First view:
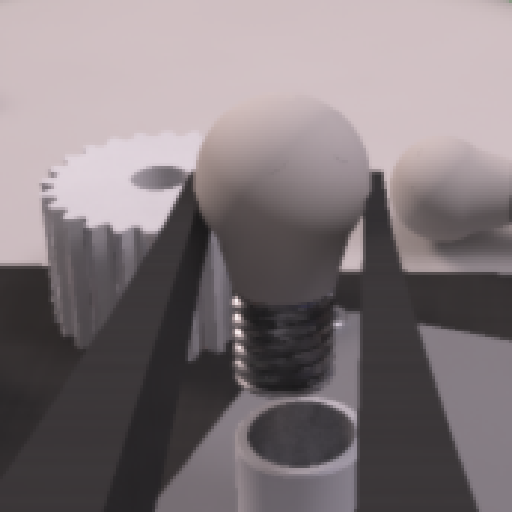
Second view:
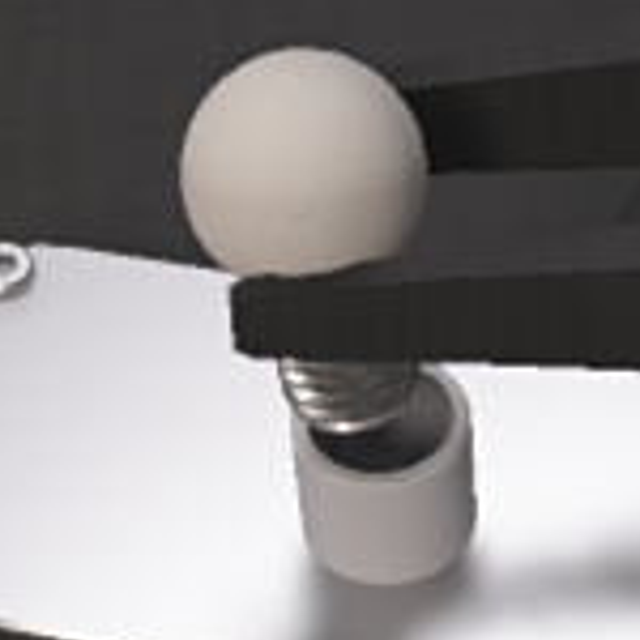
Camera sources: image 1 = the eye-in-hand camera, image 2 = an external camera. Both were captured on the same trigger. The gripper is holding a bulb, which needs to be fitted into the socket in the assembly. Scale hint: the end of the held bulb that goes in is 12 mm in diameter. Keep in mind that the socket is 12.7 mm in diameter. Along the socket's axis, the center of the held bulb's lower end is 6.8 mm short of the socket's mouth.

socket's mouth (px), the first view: (301, 433)
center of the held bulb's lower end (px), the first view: (284, 375)
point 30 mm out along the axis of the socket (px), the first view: (295, 206)
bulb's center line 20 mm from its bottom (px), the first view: (283, 217)
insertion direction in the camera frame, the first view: [0.00, 0.91, 0.42]
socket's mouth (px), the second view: (380, 416)
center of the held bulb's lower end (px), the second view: (353, 382)
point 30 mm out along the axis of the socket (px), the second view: (358, 165)
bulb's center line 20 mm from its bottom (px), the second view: (313, 215)
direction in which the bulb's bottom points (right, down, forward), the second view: [0.15, 0.57, 0.81]
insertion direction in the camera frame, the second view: [0.05, 0.57, 0.82]
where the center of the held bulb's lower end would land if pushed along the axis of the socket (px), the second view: (358, 436)
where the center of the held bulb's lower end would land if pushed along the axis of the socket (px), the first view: (286, 422)

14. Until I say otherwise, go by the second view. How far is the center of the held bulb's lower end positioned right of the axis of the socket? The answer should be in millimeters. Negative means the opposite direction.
-2

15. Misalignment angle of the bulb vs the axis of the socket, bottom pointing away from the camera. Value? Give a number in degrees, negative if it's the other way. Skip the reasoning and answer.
-1

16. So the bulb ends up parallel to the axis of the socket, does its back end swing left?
no

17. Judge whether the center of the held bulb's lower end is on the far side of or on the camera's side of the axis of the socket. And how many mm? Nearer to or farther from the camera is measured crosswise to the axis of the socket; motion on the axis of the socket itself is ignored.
2 mm to the camera's side

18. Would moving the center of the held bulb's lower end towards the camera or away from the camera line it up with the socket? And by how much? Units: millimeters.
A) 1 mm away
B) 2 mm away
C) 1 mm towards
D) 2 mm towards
B
